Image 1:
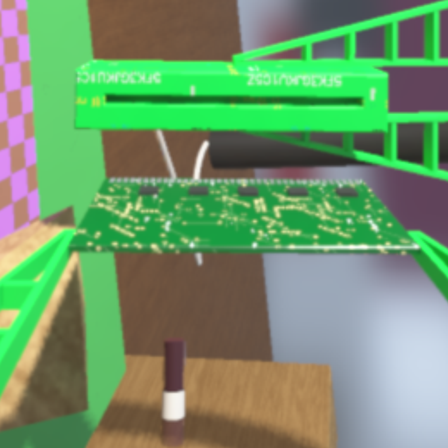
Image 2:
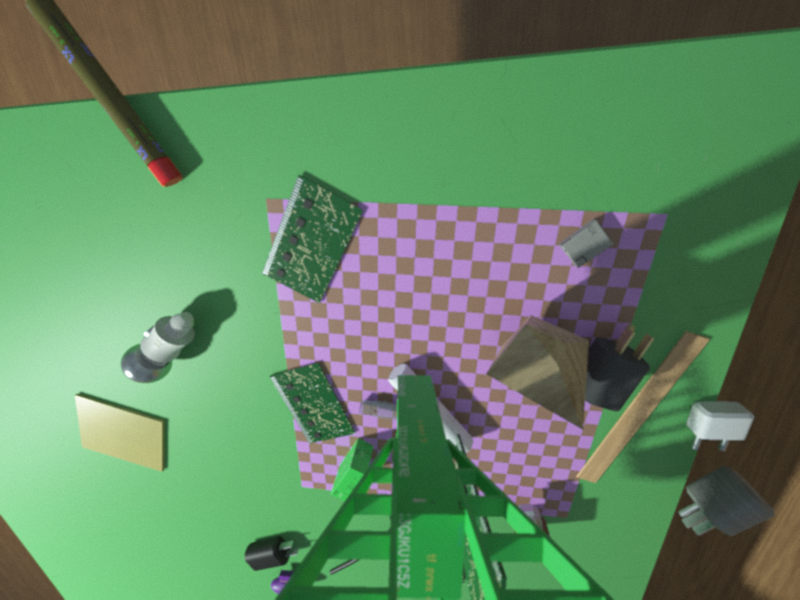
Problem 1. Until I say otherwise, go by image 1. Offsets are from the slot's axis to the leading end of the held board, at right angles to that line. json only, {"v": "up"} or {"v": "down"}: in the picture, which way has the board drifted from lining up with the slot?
{"v": "down"}
